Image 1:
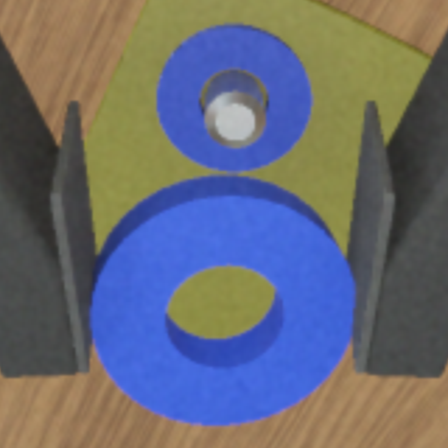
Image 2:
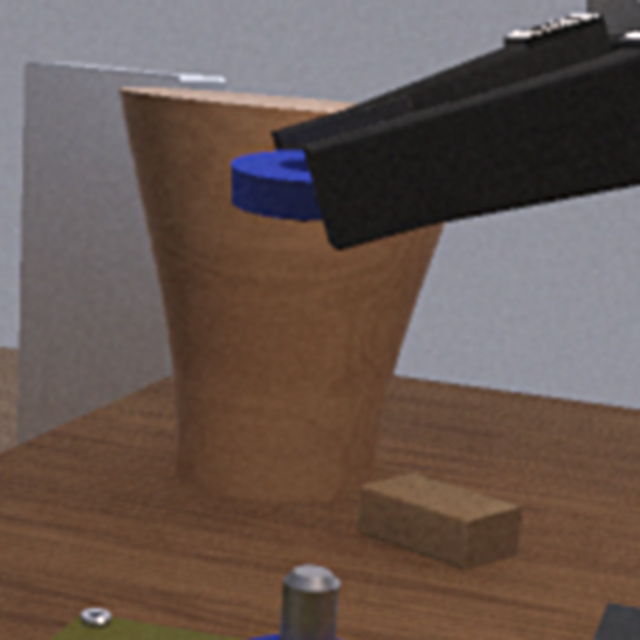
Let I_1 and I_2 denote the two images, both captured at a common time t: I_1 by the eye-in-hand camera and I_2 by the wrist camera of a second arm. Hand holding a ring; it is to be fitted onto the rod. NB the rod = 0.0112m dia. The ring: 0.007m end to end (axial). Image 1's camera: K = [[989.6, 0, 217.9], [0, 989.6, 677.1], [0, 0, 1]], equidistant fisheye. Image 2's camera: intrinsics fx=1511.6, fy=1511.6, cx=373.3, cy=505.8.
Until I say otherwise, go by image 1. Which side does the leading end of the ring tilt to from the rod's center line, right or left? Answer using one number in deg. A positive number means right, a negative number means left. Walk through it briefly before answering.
Leading end at (218, 290)
10 mm back along its center line: (227, 330)
If it were straight, that would be at (218, 325)
The difference has a component of 8.8 px right
At about 8.92 px/mm, that's 8.8 / 8.92 = 1.0 mm
Its back end leans asin(1.0 / 10) = 6° that way, so its leading end points left
=> -6
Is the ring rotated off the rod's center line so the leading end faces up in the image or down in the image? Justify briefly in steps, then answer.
Leading end at (218, 290)
10 mm back along its center line: (227, 330)
If it were straight, that would be at (218, 325)
The difference has a component of 5.6 px down in the image
At about 7.89 px/mm, that's 5.6 / 7.89 = 0.7 mm
Its back end leans asin(0.7 / 10) = 4° that way, so its leading end points up in the image
=> Up
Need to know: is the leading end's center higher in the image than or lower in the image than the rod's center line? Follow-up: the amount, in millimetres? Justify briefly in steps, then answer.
Leading end at (218, 290), rod at (235, 122)
Gap along the axis ≈ 70.4 mm
Pushed straight on, it lands at (218, 144)
Its miss has a component of 22.5 px down in the image
Scale that way ≈ 5.09 px/mm
Offset = 22.5 / 5.09 = 4.4 mm
=> Lower, 4.4 mm
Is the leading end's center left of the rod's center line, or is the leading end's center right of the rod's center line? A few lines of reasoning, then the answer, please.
Leading end at (218, 290), rod at (235, 122)
Gap along the axis ≈ 70.4 mm
Pushed straight on, it lands at (218, 144)
Its miss has a component of 16.8 px left
Scale that way ≈ 5.53 px/mm
Offset = 16.8 / 5.53 = 3.0 mm
=> Left
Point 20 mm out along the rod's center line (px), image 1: (237, 149)
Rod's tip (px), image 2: (312, 571)
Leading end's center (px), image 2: (314, 204)
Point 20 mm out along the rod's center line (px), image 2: (320, 473)
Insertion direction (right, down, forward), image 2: [-0.09, 0.96, 0.28]
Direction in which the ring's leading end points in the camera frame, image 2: [-0.04, 0.92, 0.39]
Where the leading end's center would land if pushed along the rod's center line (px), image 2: (287, 566)
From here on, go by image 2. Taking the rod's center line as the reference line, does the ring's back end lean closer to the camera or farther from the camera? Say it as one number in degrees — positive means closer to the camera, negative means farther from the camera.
+6
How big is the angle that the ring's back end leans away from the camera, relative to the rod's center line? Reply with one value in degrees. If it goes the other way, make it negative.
-6
